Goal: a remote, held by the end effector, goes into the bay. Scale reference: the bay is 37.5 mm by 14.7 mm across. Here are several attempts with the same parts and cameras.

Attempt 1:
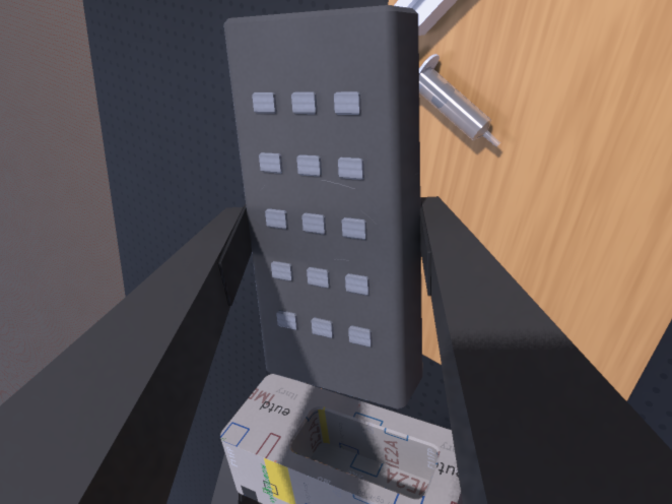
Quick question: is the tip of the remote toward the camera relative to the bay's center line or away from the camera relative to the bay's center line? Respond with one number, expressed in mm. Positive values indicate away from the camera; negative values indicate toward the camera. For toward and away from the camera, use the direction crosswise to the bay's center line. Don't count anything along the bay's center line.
+1.5
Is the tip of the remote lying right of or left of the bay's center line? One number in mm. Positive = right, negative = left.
-2.9
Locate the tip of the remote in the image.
(343, 375)
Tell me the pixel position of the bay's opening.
(363, 448)
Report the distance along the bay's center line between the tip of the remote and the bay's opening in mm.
25.4 mm

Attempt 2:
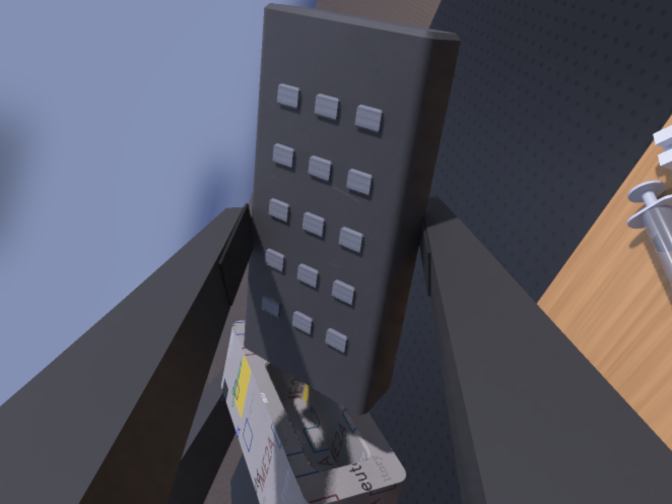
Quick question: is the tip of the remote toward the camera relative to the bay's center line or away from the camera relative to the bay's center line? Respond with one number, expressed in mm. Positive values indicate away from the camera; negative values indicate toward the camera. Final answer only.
-1.6
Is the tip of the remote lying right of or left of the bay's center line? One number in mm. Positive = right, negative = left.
-2.2
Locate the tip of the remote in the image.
(314, 367)
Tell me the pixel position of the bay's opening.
(313, 405)
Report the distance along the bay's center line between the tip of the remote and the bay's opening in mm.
12.7 mm

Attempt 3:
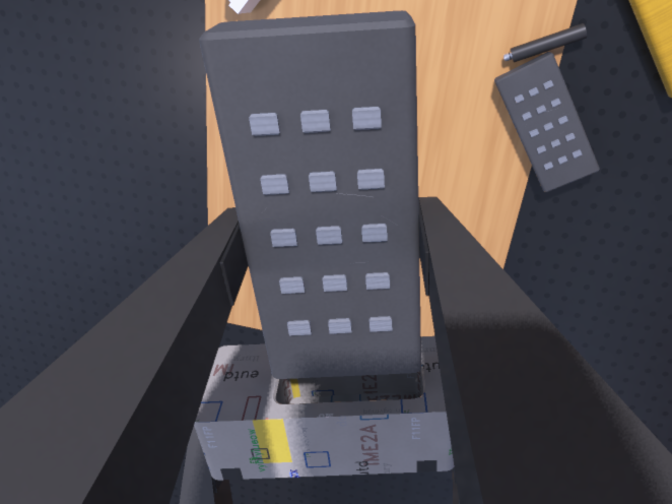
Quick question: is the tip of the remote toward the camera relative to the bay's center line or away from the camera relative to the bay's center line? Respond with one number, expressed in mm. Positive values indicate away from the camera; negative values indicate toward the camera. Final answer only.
0.0
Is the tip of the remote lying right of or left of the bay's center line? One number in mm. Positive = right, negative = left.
0.0
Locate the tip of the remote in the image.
(347, 357)
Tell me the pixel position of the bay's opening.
(349, 376)
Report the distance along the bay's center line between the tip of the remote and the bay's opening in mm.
6.8 mm

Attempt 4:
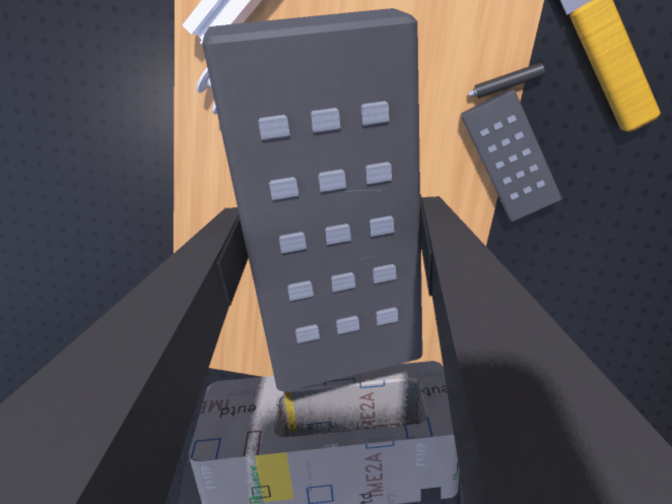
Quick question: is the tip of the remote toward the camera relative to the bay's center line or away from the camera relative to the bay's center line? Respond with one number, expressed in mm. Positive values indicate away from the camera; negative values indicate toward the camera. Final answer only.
+3.7
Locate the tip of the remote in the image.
(347, 357)
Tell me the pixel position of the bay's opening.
(350, 405)
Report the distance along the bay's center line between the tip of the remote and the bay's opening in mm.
12.6 mm

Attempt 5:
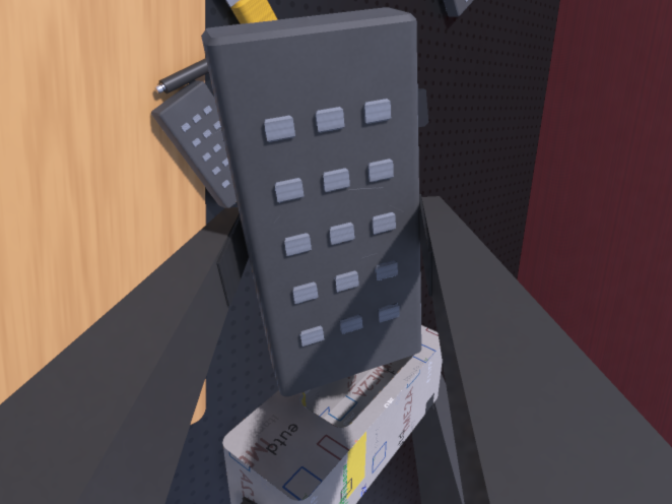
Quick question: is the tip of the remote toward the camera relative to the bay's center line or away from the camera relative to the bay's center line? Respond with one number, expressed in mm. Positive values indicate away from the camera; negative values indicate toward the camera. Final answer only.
-6.2
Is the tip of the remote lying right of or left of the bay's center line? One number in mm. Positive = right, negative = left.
-4.5
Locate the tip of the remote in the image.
(347, 357)
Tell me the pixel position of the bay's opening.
(364, 370)
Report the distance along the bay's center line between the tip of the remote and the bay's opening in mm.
10.0 mm

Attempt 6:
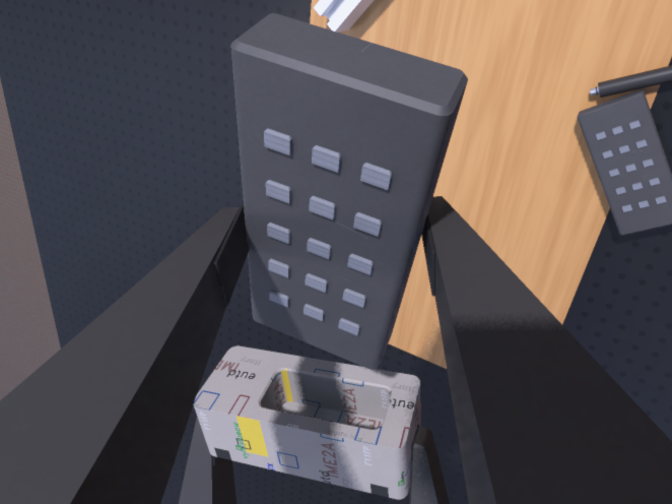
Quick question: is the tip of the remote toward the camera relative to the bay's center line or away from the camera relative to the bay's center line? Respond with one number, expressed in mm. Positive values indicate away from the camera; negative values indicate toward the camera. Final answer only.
+0.6
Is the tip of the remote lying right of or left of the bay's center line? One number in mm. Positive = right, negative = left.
+2.2
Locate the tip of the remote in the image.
(322, 325)
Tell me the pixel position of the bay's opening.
(325, 396)
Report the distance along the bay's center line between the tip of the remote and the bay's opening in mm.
26.6 mm

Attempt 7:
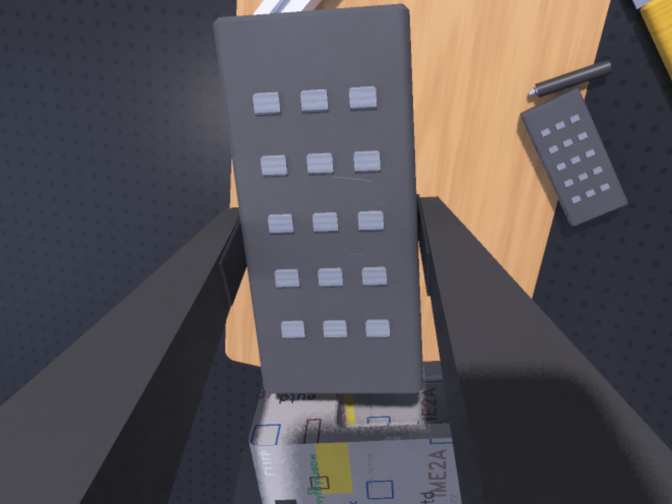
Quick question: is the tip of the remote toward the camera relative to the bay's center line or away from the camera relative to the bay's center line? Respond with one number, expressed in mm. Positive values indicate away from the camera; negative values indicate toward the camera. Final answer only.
-1.0
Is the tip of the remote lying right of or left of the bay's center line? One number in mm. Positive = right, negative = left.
-15.9
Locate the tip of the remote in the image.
(345, 377)
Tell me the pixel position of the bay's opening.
(413, 399)
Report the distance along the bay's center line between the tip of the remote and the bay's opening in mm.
9.2 mm

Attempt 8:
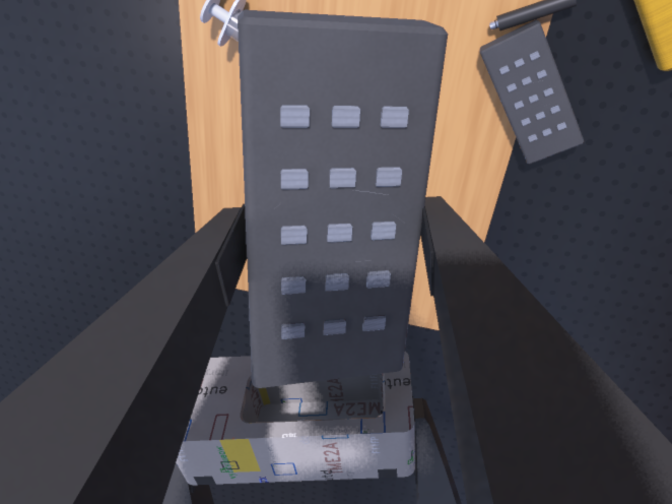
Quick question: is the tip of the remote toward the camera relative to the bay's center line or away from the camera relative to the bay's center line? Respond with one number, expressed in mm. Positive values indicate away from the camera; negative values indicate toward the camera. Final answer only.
-2.8
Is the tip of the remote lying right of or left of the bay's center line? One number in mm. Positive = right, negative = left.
+4.7
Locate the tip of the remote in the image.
(326, 362)
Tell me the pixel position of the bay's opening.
(314, 393)
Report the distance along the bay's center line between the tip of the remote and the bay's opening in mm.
15.5 mm
